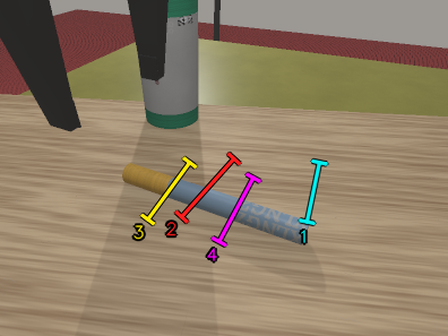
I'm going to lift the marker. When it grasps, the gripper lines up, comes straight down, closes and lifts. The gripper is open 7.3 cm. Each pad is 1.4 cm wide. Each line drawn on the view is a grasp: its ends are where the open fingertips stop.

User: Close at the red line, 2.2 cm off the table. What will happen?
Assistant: The fingers miss it, and close on air.
